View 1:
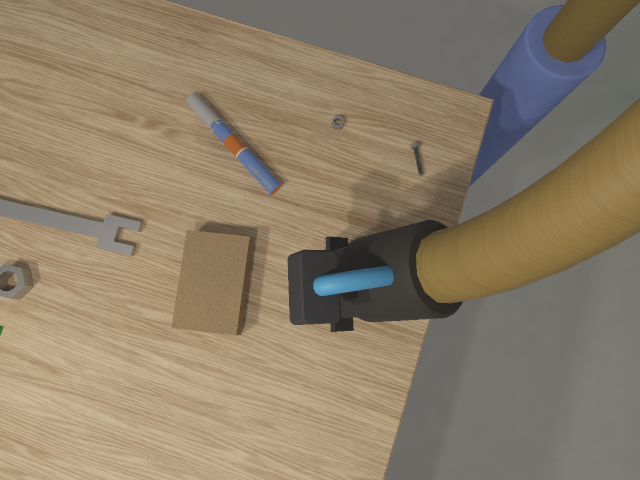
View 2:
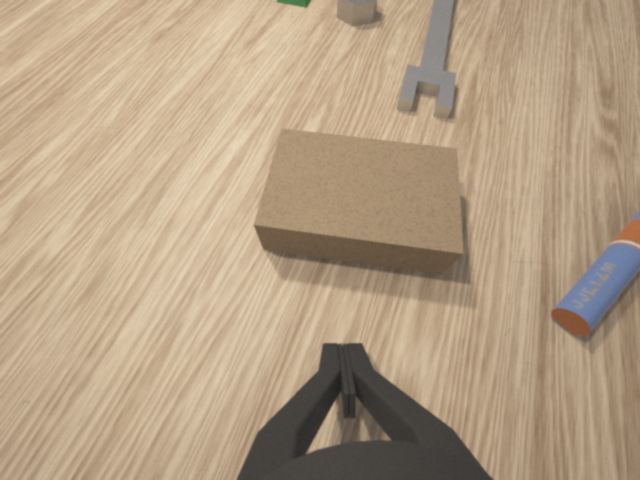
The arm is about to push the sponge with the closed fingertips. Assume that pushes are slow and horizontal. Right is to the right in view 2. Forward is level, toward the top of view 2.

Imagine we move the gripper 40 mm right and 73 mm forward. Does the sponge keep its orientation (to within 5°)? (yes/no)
no
